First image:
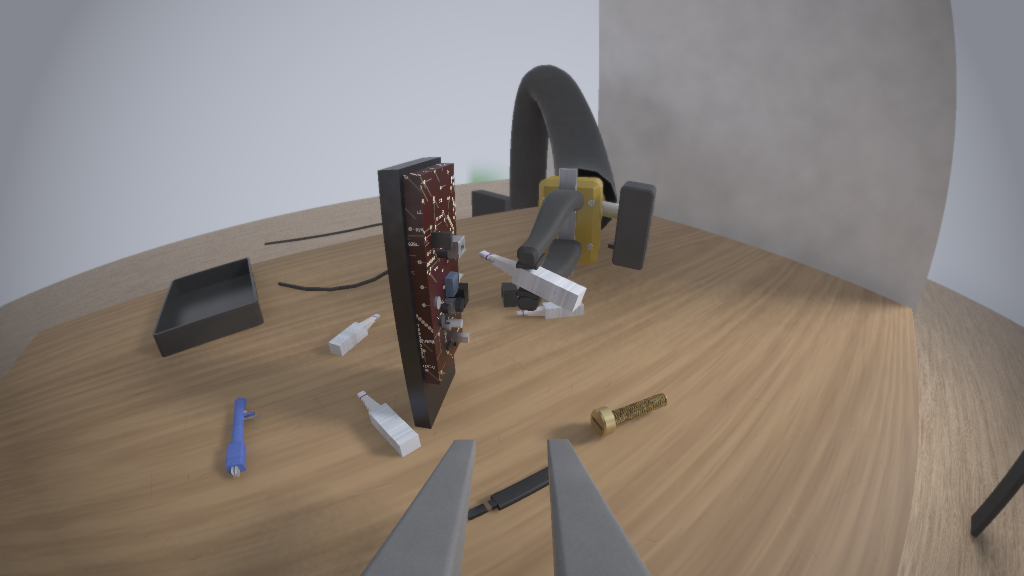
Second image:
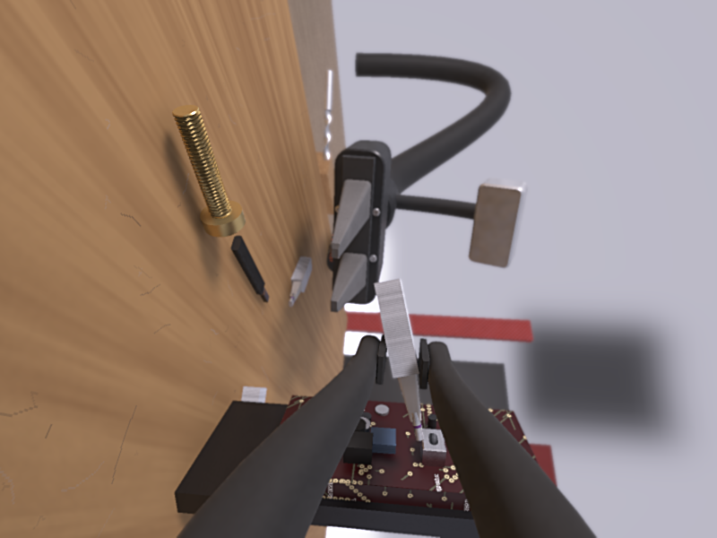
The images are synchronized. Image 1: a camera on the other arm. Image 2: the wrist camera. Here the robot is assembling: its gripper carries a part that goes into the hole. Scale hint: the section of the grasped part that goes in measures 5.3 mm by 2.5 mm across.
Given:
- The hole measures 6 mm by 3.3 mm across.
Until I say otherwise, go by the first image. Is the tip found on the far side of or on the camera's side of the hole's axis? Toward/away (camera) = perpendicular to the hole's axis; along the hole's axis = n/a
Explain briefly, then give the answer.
The first image: tip at (481, 253), hole at (462, 246)
The second image: tip at (419, 437), hole at (433, 438)
Let g be the gap along the axis, d the offset away from the first image's camera, and s the offset downward in the first image
s ≈ 2.7 mm
In the first image it looks 9.6 mm out along the axis: 0.97 g + 0.26 d = 9.6
In the second image it looks -0.5 mm out along the axis: 0.76 g - 0.64 d + 0.11 s = -0.5
Solving: g = 7.3 mm, d = 9.9 mm
Answer: far side
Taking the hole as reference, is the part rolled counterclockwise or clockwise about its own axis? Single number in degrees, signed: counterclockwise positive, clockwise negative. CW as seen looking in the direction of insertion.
-2
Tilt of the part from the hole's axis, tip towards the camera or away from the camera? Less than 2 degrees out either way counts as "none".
away
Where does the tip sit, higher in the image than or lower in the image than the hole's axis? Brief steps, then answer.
Tip at (481, 253), hole at (462, 246)
Gap along the axis ≈ 7.3 mm
Pushed straight in, it lands at (467, 252)
Its miss has a component of 5.7 px down in the image
Scale that way ≈ 2.07 px/mm
Offset = 5.7 / 2.07 = 2.8 mm
Answer: lower
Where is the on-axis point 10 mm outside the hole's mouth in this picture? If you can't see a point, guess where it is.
(483, 247)
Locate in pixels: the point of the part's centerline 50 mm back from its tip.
(572, 296)
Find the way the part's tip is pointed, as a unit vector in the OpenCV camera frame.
[-0.84, -0.42, 0.34]
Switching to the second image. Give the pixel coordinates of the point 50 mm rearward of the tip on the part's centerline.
(390, 290)
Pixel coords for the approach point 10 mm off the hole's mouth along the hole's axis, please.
(435, 415)
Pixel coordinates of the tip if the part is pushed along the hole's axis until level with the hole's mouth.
(418, 455)
